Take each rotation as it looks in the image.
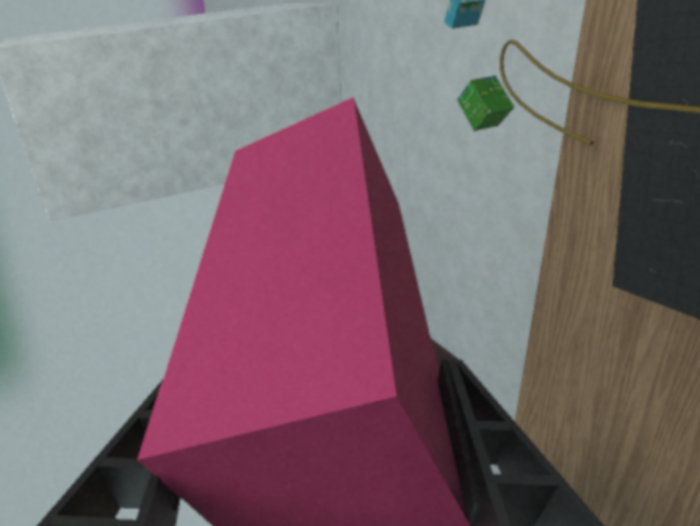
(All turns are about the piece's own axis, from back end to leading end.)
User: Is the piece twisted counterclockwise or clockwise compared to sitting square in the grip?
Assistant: Counterclockwise

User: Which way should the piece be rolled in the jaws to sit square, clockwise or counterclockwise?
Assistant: Clockwise
